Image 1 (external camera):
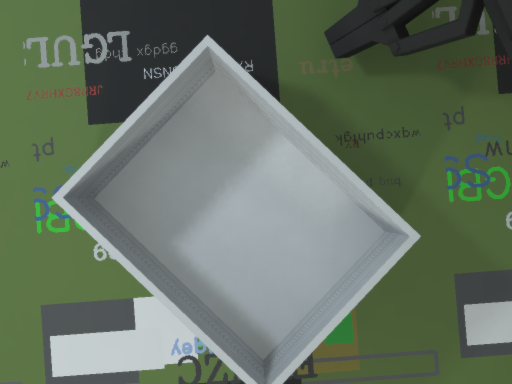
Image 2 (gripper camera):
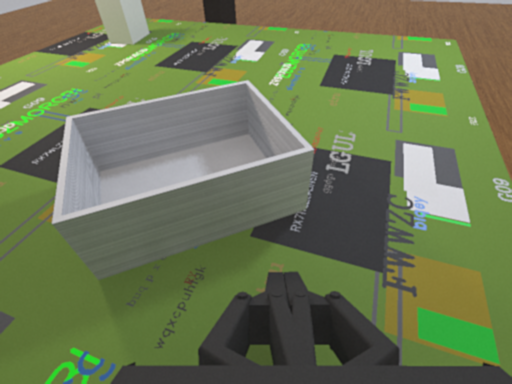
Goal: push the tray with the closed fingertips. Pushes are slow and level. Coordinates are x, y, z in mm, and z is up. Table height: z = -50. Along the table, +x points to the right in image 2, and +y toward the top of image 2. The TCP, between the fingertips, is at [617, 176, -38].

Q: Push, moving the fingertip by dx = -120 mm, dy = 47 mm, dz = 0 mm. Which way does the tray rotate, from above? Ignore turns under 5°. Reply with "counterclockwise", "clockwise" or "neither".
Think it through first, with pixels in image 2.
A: The push goes from [283, 287] to [102, 226].
In image 2, it goes mostly left.
The center of mass is at [188, 170]. Projected to the push's height, it's at [190, 178].
The push's line passes below the center of mass.
Pushing left, below the center of mass, turns it clockwise.
Answer: clockwise

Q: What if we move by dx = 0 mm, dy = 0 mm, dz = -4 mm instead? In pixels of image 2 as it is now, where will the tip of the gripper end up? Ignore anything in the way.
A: [283, 290]
